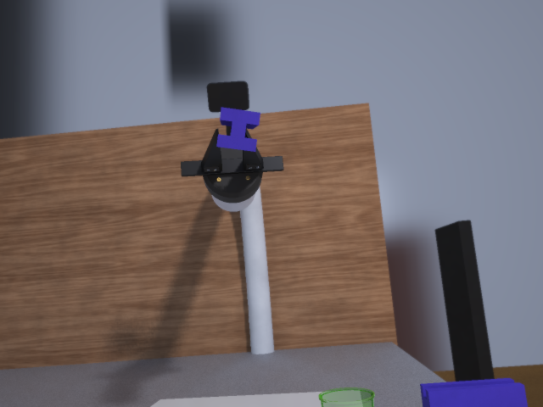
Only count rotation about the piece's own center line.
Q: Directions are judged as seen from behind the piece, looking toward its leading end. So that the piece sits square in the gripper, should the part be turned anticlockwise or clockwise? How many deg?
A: clockwise, 10 degrees
